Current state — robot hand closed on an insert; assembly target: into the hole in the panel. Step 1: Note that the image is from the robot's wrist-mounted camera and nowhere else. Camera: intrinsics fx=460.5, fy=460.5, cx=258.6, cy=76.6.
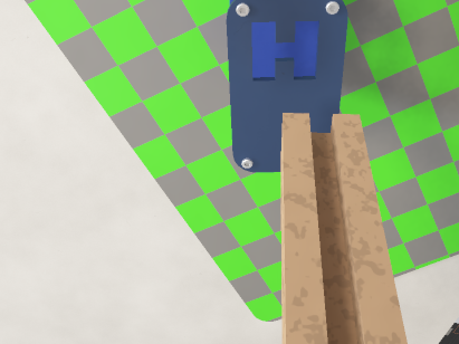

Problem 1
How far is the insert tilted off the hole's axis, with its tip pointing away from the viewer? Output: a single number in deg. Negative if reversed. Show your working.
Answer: If it were straight, the insert would be seen about 39° from end-on
It's seen about 45° from end-on
Its tail end leans 45 - 39 = 6° away from the viewer, so its tip points toward the viewer
So: -6
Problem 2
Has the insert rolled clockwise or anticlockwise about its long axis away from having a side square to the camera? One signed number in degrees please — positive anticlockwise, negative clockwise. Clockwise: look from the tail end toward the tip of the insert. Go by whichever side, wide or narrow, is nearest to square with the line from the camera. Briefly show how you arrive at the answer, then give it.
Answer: Across its tip, its midline runs from [285, 137] to [350, 138]
Square to the camera, that would run from [285, 140] to [350, 135]
So it's rolled about 8° clockwise
So: -8
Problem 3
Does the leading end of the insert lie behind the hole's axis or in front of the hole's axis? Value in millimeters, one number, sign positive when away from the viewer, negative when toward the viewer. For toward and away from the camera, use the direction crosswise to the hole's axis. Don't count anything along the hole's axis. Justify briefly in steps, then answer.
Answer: Tip at [317, 137], hole at [285, 52]
Gap along the axis ≈ 28.2 mm
Pushed straight in, it lands at [306, 89]
Its miss has a component of 40.6 px away from the viewer
Scale that way ≈ 2.5 px/mm
Offset = 40.6 / 2.5 = 16.2 mm
So: 16.2
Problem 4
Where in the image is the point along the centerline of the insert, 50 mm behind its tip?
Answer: [333, 303]
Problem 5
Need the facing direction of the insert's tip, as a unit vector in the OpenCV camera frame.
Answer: [0.03, -0.61, 0.79]
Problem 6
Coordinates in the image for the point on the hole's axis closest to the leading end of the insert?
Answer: [293, 96]
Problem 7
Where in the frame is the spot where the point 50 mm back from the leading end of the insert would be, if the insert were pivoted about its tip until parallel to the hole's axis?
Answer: [353, 285]
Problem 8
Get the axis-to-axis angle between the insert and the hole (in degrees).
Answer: 9°
